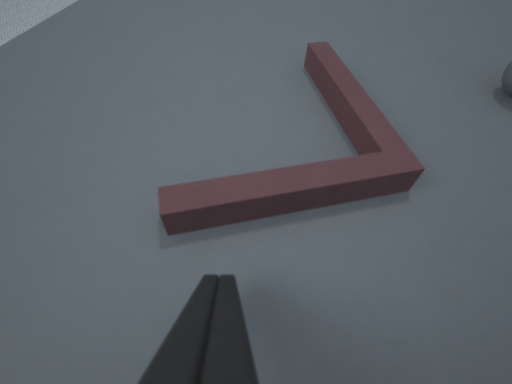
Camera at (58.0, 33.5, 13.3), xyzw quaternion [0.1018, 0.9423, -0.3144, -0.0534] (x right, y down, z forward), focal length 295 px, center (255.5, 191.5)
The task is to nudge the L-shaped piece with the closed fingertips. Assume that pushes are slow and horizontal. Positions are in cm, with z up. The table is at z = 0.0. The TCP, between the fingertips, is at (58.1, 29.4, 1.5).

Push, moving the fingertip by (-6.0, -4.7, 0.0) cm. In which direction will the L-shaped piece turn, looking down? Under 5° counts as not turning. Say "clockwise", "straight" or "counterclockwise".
straight

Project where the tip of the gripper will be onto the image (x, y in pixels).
(320, 179)
